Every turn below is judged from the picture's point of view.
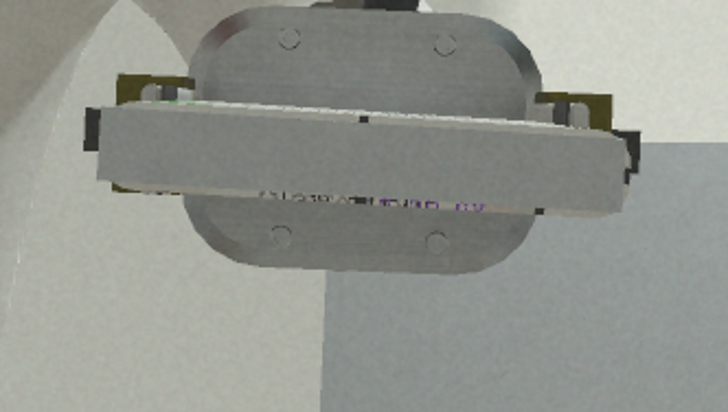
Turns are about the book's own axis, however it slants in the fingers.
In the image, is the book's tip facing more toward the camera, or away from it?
toward
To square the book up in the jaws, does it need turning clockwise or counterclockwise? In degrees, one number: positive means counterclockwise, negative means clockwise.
1
